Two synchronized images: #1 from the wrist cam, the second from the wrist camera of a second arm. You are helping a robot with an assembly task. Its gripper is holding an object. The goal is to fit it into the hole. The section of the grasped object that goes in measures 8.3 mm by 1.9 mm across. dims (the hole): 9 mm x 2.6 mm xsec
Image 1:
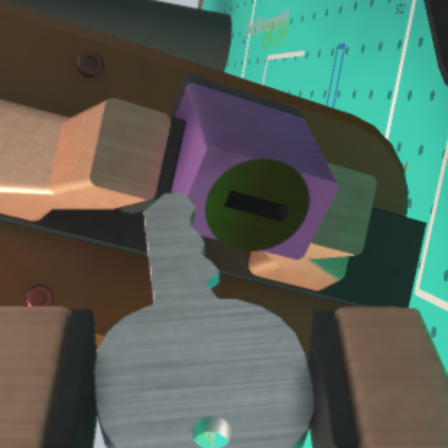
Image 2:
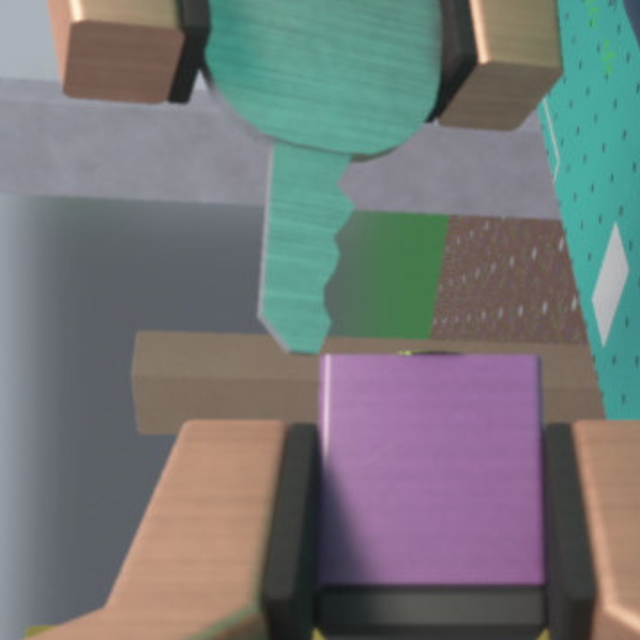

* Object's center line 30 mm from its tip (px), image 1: (203, 385)
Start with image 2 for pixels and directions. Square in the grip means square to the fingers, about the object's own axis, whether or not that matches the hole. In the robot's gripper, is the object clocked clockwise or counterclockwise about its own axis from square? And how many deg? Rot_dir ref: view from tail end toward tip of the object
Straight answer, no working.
Clockwise, 1°
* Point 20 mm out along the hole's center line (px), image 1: (289, 293)
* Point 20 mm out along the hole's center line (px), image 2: (430, 184)
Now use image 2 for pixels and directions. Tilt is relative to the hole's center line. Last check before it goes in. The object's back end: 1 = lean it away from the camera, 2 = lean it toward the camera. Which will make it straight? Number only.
1
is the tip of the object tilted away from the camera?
yes
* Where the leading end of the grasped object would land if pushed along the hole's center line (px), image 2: (301, 376)
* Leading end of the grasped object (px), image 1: (174, 198)
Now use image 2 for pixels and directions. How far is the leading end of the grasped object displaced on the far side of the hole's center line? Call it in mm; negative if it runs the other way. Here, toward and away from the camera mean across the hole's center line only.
-0.3
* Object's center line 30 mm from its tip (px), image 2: (323, 37)
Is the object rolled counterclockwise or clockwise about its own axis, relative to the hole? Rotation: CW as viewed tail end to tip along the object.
Counterclockwise
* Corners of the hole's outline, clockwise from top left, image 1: (230, 189), (291, 206), (283, 222), (223, 206)
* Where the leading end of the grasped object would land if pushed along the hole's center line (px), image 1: (172, 190)
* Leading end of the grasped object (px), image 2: (302, 353)
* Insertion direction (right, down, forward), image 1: [-0.16, -0.62, 0.77]
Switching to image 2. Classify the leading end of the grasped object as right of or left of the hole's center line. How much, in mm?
Left, 11.8 mm
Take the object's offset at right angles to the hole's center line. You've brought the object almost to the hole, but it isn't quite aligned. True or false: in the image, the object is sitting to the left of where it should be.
True
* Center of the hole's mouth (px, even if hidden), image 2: (430, 379)
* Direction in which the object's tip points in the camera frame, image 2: [-0.06, 0.99, -0.09]
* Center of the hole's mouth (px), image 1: (257, 206)
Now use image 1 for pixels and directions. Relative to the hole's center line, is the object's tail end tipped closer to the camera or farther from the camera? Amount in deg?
Farther, 11°
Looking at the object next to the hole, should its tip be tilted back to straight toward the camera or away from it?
Its tip should be tilted back away from the camera.
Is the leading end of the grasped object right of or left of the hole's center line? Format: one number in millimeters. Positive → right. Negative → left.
-10.1
